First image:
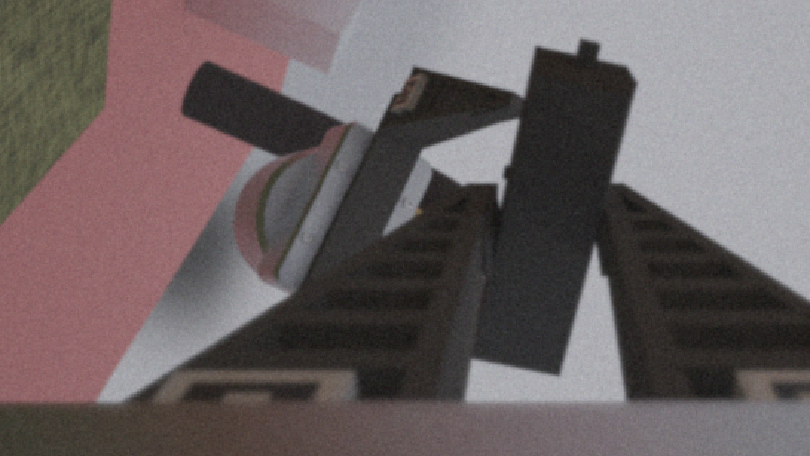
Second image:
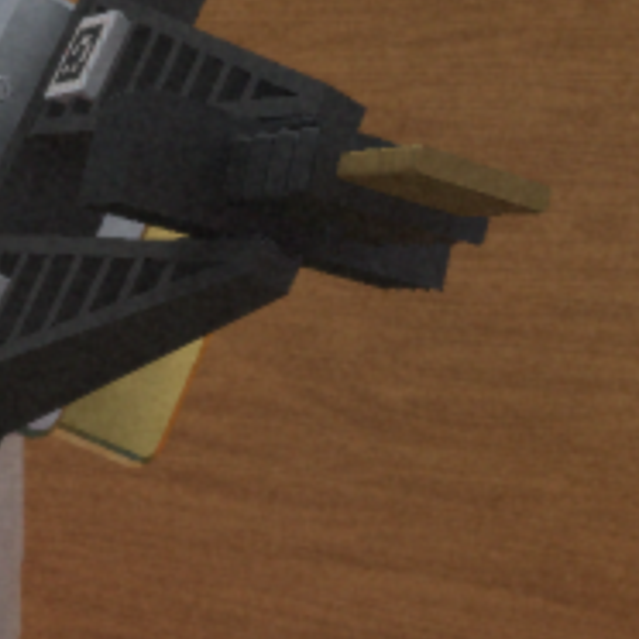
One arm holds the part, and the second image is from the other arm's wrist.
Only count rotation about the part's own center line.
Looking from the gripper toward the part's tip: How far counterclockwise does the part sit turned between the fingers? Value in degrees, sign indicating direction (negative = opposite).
-13
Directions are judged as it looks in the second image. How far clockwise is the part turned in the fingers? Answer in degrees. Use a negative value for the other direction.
-13
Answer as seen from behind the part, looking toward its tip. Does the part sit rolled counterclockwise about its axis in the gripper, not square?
no
